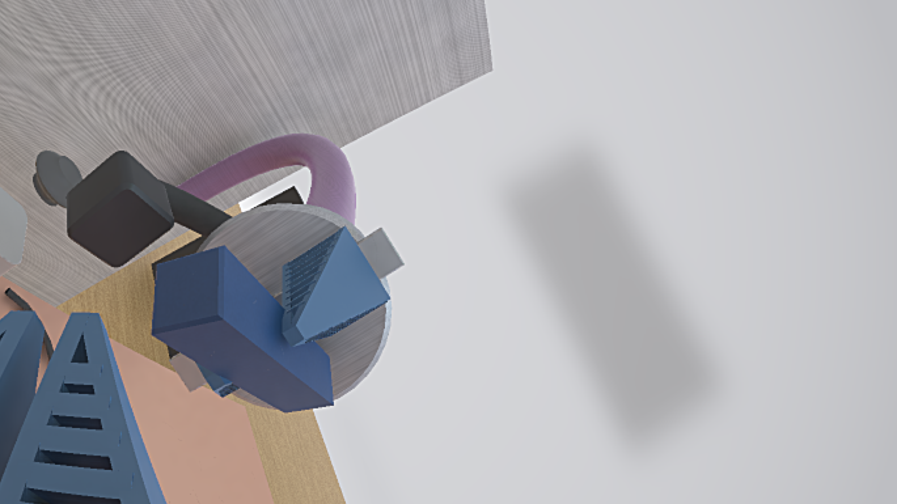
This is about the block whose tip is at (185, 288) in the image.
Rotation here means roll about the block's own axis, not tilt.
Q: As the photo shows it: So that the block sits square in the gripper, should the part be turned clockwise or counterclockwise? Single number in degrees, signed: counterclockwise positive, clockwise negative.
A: +18.2
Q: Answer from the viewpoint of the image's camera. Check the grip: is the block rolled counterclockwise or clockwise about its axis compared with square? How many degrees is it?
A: clockwise, 18.2°
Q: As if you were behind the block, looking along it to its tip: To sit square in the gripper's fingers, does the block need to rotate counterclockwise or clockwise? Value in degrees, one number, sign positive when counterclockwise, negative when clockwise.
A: -18.2
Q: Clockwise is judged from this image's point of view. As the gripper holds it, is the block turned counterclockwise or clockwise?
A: clockwise
